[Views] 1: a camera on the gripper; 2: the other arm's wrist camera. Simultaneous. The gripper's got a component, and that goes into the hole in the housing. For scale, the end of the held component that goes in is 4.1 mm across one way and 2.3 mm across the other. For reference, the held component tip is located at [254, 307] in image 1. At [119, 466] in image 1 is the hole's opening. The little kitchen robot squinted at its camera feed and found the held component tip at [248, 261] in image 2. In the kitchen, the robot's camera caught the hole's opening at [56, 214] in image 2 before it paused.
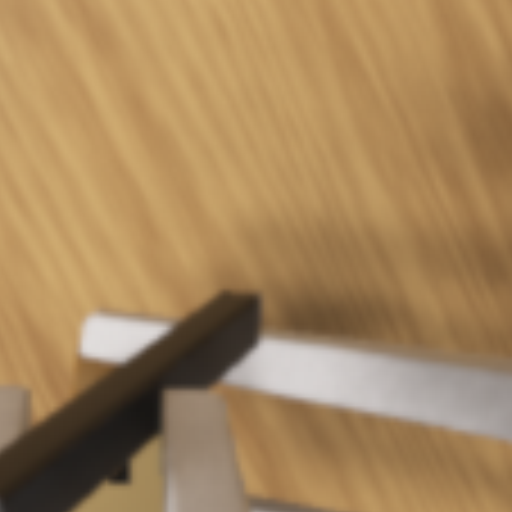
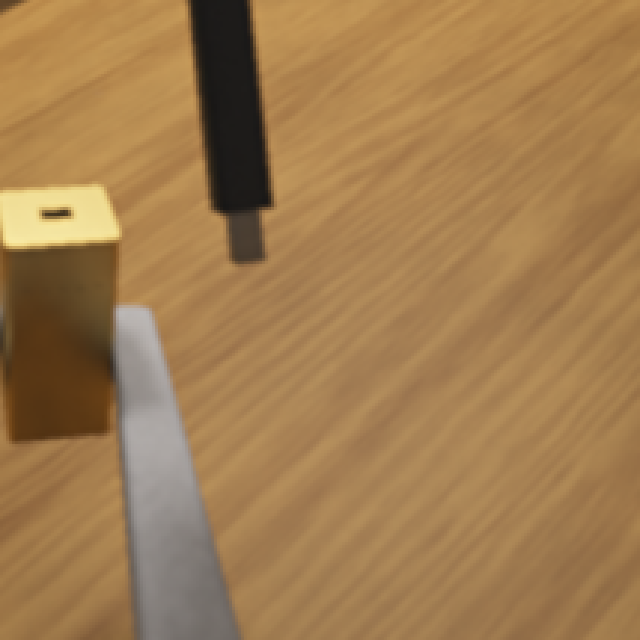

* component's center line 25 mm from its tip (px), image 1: [190, 358]
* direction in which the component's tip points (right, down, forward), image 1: [0.41, -0.06, 0.91]
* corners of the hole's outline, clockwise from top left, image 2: [39, 210], [70, 208], [73, 218], [41, 220]
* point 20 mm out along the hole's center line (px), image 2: [57, 89]
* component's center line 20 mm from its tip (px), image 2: [230, 109]
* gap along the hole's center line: 0.2 cm
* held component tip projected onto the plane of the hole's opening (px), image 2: [246, 275]
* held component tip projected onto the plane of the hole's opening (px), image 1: [253, 304]
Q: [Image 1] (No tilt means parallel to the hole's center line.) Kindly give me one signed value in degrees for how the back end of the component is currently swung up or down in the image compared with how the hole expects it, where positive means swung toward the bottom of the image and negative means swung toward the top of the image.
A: +3.6°
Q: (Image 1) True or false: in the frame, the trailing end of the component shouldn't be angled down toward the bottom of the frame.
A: True
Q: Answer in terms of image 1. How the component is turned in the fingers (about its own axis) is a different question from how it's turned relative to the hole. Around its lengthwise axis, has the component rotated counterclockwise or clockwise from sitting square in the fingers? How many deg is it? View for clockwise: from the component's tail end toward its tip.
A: Hard to tell from this view: somewhere between 13.0° clockwise and 23.0° counterclockwise. I'd look again from closer, or from another side.
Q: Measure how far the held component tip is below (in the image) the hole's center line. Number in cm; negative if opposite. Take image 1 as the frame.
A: -2.2
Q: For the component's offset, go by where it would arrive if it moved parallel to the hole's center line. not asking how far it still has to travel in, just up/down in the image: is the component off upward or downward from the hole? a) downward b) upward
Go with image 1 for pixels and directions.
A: b
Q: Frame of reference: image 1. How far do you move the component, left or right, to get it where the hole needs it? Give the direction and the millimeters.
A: 18 mm left
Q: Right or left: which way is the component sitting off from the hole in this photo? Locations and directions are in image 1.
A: right
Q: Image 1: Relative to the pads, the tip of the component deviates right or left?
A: right
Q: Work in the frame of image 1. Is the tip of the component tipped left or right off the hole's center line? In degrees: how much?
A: 23.4° right
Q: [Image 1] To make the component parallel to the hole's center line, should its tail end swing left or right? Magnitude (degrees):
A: 23.4° right
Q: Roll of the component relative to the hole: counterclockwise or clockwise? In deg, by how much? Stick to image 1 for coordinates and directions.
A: Can't tell exactly from this view: somewhere between 30.0° clockwise and 5.0° counterclockwise. I'd look again from closer, or from another side.
